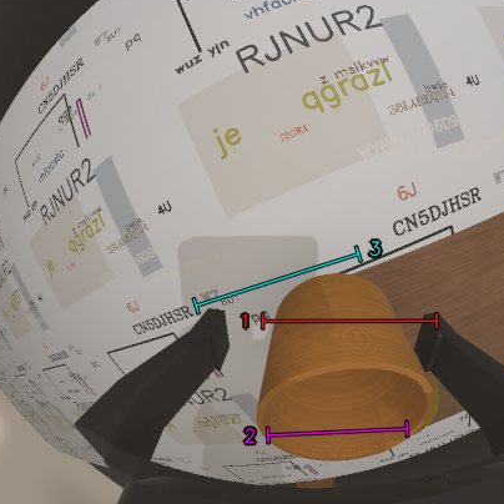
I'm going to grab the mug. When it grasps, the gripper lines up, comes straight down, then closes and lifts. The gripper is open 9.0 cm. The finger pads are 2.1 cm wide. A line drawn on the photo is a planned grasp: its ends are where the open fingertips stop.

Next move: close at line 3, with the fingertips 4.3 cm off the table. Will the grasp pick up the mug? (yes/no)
no
